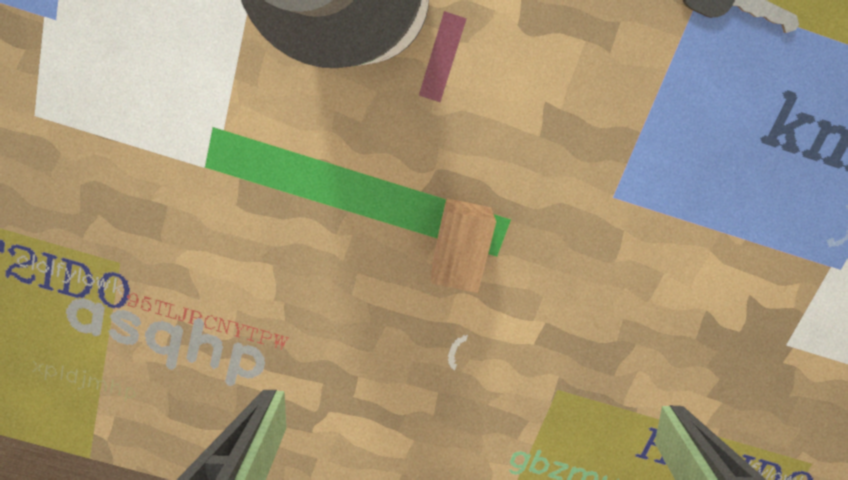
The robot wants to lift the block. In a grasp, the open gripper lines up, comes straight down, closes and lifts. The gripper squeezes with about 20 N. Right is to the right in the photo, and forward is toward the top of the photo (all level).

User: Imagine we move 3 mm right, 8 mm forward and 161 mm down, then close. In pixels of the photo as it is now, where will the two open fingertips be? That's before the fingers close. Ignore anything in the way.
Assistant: (375, 194) and (542, 200)

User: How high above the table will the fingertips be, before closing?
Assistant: 9 mm

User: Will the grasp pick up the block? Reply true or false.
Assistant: false

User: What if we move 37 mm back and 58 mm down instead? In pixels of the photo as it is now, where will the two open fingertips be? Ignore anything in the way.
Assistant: (338, 403) and (579, 412)

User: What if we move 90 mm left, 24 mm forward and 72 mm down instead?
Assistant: (56, 210) and (301, 219)
